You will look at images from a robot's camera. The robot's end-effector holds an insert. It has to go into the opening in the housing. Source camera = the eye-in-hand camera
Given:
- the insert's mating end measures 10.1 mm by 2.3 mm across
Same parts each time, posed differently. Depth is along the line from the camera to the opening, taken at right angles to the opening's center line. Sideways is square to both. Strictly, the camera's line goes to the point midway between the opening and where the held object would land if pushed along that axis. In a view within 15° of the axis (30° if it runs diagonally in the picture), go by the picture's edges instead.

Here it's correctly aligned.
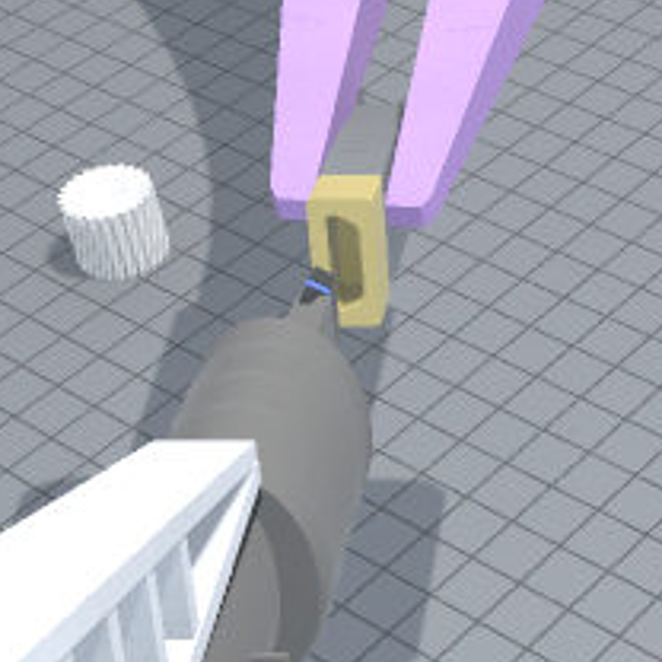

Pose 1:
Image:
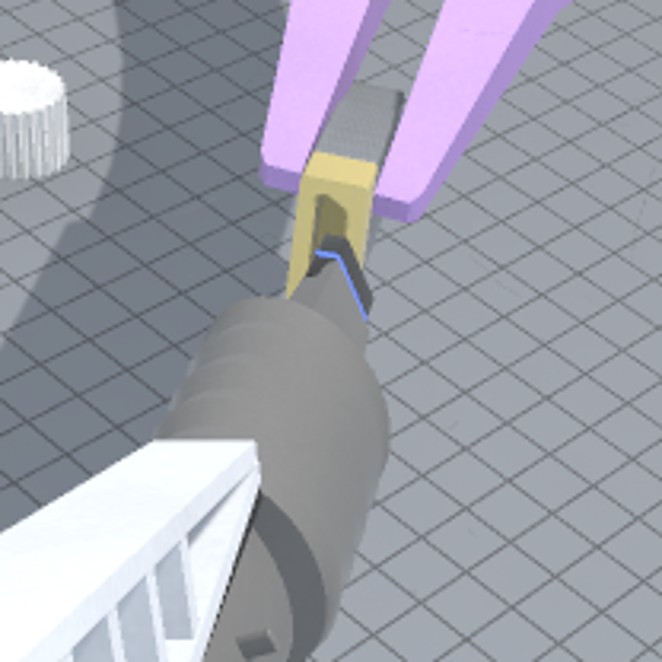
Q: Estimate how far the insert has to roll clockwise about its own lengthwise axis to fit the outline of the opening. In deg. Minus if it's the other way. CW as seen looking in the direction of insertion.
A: 30
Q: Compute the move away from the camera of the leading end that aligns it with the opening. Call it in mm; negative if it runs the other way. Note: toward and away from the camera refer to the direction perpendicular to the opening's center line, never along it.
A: 2.8
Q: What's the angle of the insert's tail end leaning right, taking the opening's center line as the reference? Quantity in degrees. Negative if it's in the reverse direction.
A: -1
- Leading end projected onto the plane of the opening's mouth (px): (364, 236)
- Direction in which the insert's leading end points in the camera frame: [0.05, -0.56, 0.83]

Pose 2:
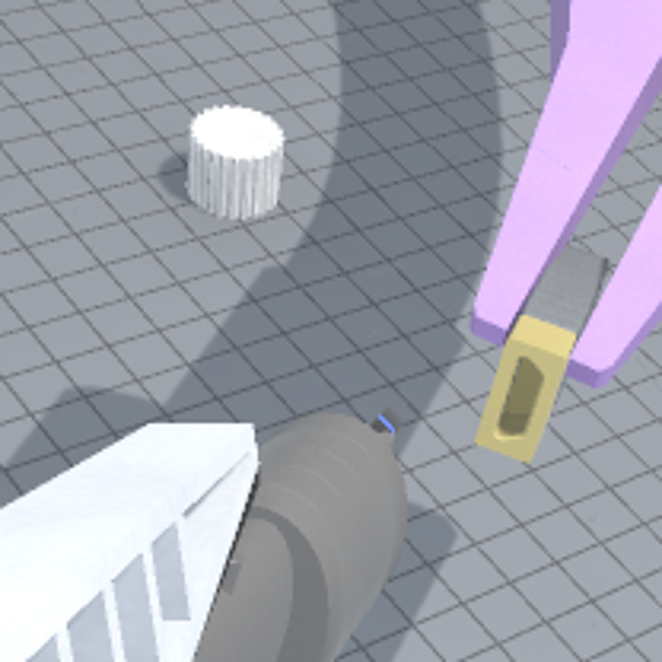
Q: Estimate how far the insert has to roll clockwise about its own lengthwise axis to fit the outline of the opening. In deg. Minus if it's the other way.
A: -1
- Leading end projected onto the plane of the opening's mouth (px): (431, 371)
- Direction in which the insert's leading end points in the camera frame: [0.08, -0.32, 0.94]

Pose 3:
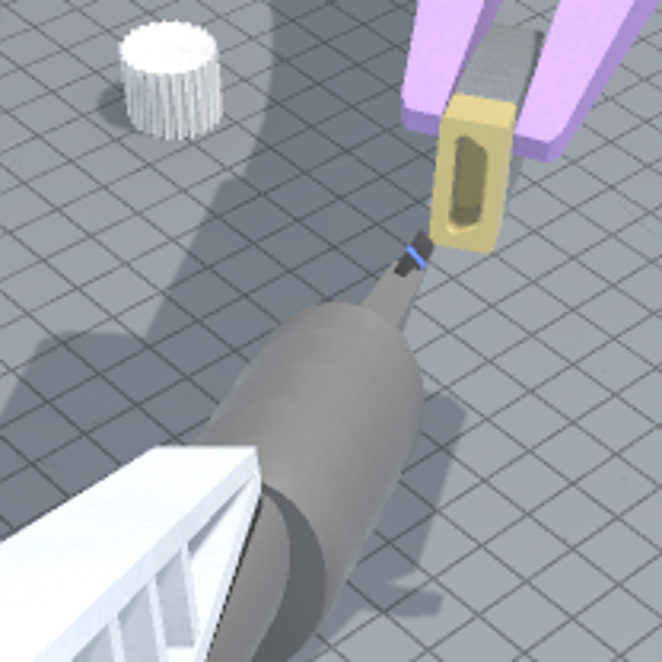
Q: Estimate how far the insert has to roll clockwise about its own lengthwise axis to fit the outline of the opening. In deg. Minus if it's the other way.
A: -14
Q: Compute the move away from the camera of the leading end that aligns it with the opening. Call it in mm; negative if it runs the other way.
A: -4.7
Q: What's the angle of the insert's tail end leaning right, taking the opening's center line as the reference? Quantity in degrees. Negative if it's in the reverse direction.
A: -4
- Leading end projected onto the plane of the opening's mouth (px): (438, 215)
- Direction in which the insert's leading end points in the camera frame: [0.16, -0.57, 0.81]

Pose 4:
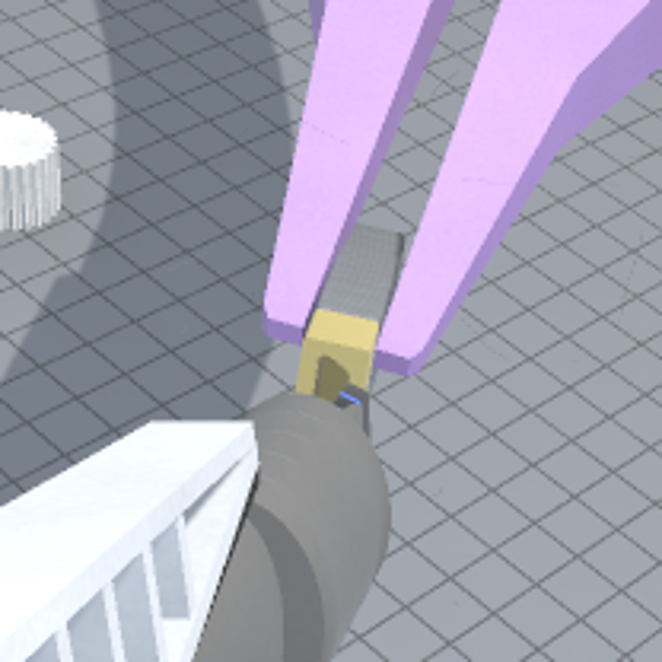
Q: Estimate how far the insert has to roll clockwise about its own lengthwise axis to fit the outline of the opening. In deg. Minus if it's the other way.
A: 14
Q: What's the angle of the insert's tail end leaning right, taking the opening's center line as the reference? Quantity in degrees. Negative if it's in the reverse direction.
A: -6
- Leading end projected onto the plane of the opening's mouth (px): (365, 409)
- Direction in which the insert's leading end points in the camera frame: [0.04, -0.36, 0.93]

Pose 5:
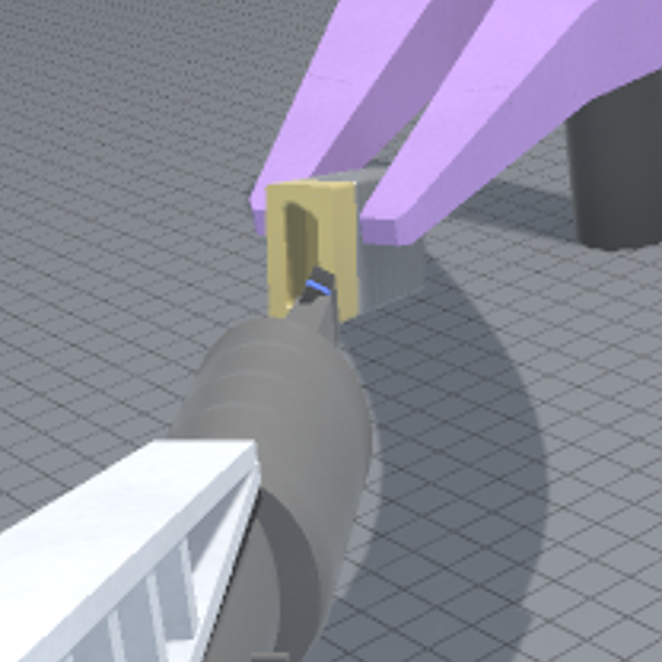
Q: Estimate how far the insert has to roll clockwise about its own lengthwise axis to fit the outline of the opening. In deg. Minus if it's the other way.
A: 0
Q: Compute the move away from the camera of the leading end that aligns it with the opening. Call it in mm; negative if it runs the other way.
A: 1.6
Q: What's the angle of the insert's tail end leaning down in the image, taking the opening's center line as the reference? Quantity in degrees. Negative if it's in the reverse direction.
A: 17
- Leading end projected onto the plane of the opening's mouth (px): (332, 305)
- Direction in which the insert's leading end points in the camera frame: [0.00, -0.52, 0.86]

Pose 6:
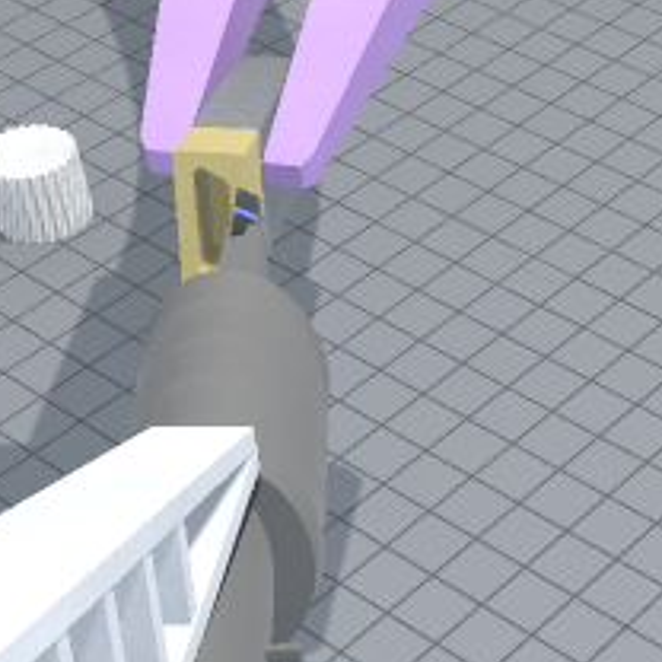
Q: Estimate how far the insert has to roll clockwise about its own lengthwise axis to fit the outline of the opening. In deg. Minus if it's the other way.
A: 3
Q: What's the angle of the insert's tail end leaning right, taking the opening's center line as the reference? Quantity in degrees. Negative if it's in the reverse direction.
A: 9
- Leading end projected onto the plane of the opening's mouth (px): (255, 223)
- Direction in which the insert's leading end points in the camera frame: [-0.11, -0.61, 0.78]

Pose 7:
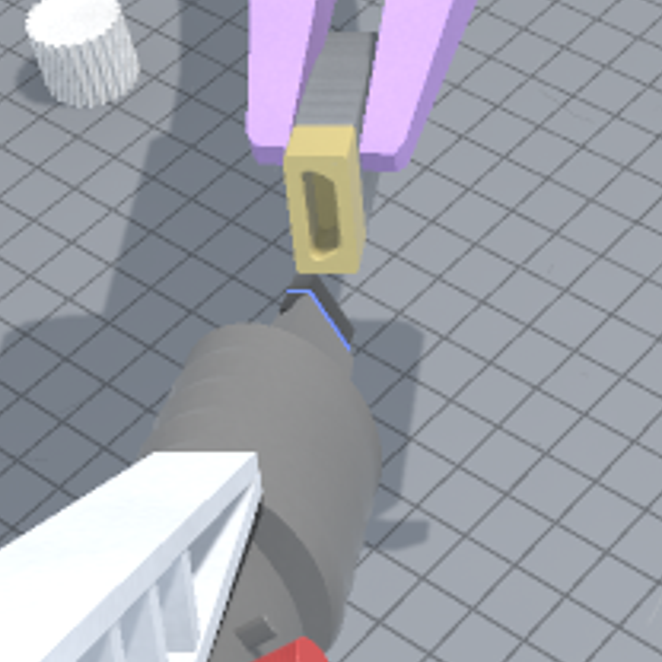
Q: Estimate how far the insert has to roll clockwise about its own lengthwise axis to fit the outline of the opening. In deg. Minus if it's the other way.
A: 29
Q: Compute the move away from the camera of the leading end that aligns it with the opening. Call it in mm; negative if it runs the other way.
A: 1.9
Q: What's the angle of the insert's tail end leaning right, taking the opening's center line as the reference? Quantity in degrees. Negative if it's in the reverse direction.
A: -3
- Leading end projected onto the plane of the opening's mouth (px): (351, 209)
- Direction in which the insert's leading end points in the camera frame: [0.00, -0.52, 0.86]
